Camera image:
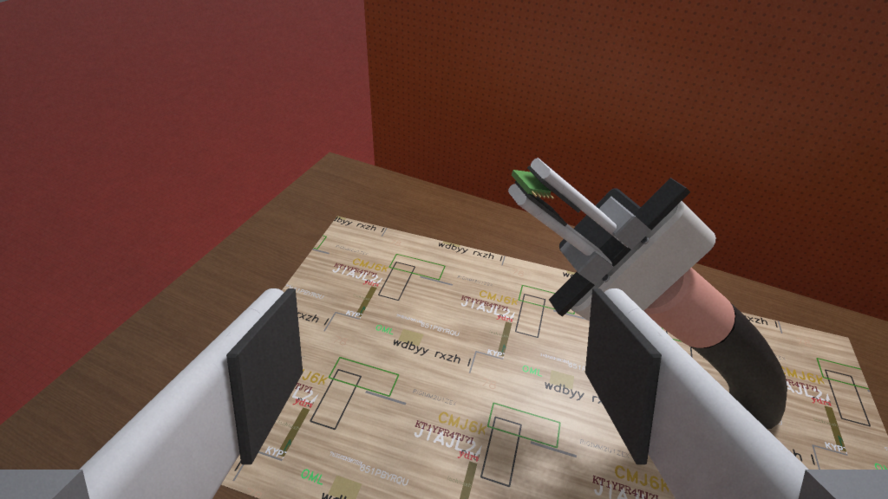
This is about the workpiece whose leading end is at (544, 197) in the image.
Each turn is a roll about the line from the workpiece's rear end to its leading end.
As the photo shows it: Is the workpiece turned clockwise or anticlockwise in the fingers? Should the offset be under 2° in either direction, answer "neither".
anticlockwise
